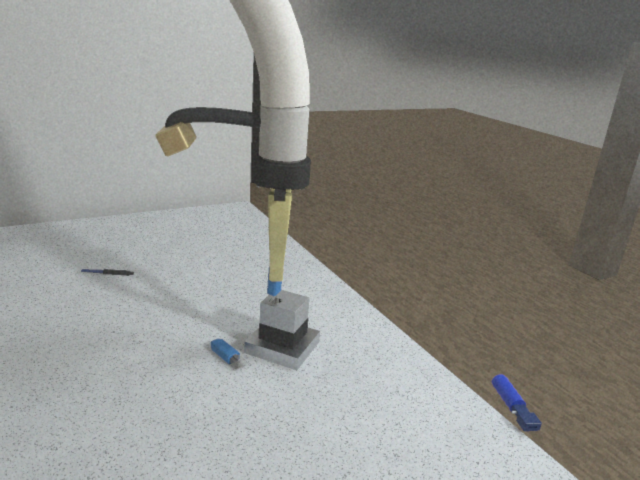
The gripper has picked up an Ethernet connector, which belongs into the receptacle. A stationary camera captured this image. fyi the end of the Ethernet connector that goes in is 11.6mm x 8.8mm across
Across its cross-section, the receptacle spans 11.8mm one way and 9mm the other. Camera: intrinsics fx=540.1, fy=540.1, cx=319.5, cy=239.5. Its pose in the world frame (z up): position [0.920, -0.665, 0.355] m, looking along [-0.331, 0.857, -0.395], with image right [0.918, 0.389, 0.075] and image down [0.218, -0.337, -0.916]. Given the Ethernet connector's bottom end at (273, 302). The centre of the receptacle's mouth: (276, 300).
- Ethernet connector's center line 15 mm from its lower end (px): (274, 291)
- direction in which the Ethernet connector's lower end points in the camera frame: [-0.11, 0.85, 0.51]
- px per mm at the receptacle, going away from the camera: 0.4
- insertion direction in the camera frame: [-0.07, 0.92, 0.39]
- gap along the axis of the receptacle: 1.2 mm
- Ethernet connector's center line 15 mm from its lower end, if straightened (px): (273, 290)
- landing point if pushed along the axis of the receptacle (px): (273, 303)

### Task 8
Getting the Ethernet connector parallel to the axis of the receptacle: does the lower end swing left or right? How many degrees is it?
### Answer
right, 1 deg

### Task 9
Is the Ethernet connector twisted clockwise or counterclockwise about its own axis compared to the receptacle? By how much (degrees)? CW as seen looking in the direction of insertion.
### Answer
Hard to tell from this view: somewhere between 29 deg clockwise and 16 deg counterclockwise. I'd look again from closer, or from another side.

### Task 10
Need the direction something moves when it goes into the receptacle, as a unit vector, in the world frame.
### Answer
[0.00, 0.00, -1.00]

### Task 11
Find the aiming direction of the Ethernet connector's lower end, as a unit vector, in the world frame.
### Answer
[-0.08, 0.11, -0.99]

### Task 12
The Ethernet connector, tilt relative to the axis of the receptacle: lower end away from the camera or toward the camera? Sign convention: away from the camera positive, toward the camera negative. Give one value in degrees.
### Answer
+8

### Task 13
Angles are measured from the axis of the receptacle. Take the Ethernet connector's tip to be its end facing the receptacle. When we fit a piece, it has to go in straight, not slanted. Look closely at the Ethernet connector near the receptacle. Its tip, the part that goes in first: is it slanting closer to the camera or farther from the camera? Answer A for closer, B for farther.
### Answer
B

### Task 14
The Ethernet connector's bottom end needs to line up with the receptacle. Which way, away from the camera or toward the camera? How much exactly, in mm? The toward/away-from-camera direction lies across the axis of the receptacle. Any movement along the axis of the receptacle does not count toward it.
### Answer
Unclear from this view: probably between 5.0 mm away and 15.0 mm away. A closer look or another angle would help.
